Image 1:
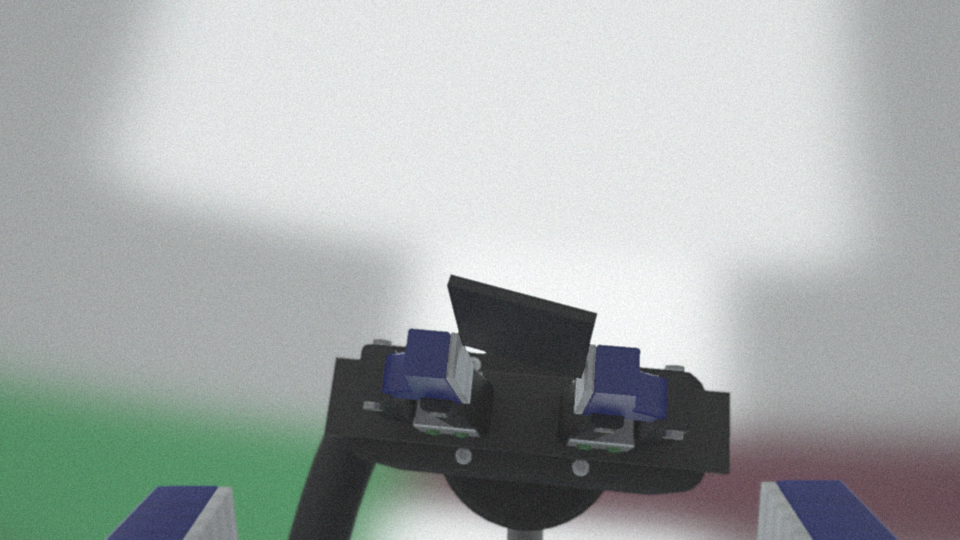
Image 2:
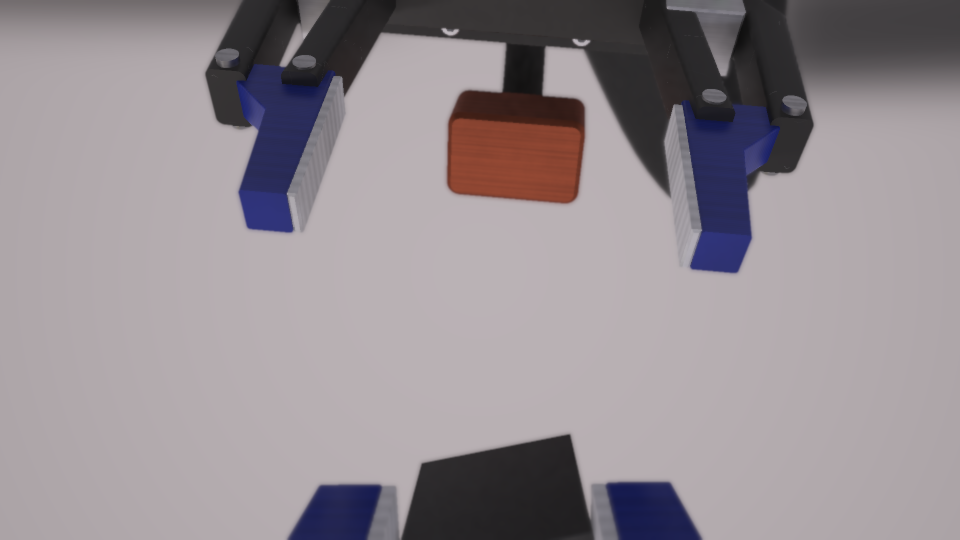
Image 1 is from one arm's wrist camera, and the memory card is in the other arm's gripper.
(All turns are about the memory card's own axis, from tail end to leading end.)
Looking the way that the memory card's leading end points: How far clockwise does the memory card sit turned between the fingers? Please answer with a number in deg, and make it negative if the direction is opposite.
-11
